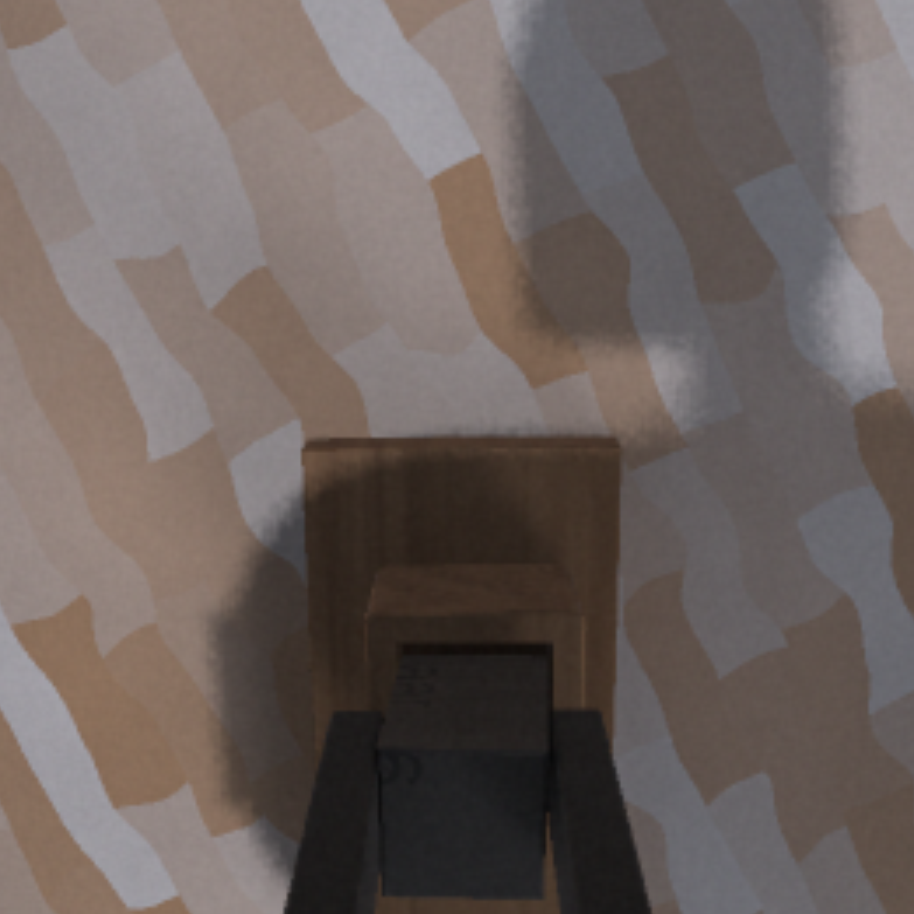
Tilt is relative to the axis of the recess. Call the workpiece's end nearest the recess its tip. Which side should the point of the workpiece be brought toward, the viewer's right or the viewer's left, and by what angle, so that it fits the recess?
The viewer's left, 3°
